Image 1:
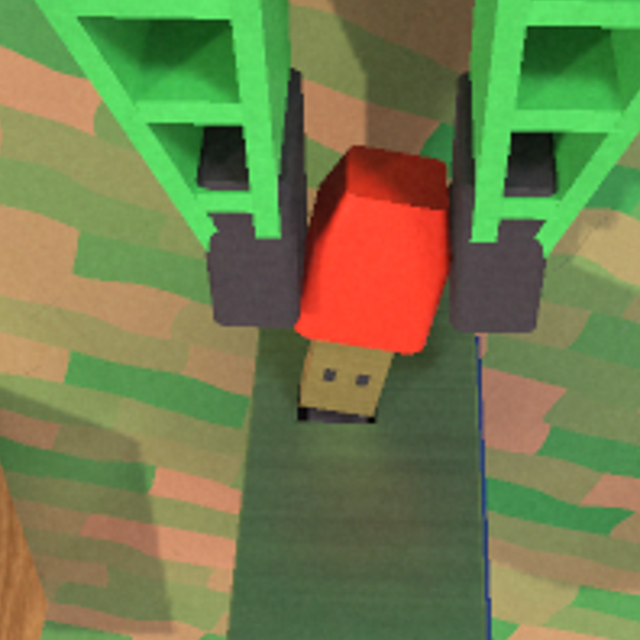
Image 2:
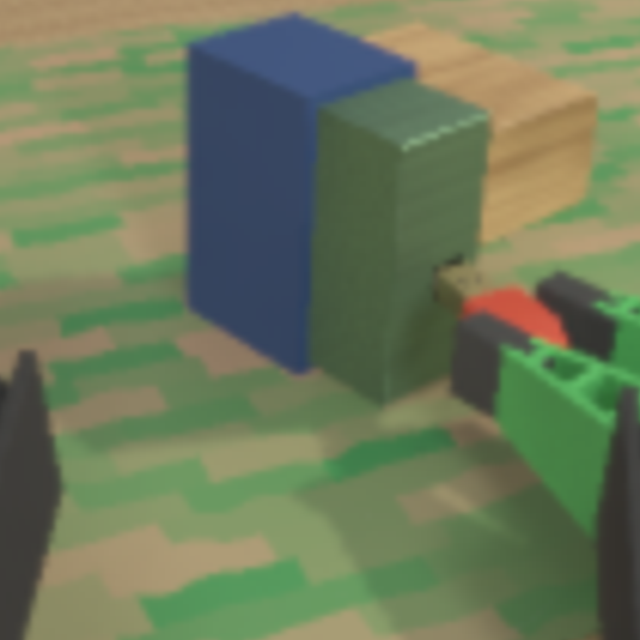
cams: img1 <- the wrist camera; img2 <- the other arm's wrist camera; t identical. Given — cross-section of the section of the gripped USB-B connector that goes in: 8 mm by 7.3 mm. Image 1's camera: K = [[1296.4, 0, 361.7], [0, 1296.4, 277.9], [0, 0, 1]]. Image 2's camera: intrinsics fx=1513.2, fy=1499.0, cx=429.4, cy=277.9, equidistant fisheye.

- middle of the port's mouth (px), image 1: [338, 393]
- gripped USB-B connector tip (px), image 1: [337, 387]
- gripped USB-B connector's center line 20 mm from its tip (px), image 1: [375, 255]
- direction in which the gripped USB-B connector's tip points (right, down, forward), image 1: [-0.20, 0.71, 0.68]
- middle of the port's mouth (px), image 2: [446, 279]
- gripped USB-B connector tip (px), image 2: [450, 281]
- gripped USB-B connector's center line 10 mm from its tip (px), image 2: [480, 307]
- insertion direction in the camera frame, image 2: [-0.73, -0.39, 0.56]
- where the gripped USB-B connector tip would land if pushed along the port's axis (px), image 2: [446, 279]
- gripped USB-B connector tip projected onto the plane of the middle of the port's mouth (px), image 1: [337, 392]
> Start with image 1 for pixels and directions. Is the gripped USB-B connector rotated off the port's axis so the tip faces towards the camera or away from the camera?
towards
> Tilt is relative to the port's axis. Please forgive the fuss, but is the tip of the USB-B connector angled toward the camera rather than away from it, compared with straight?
Yes
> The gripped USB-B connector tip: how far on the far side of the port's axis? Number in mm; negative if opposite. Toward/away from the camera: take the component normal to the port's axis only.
0
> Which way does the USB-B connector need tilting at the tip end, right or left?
Right
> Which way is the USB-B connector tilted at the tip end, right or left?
Left
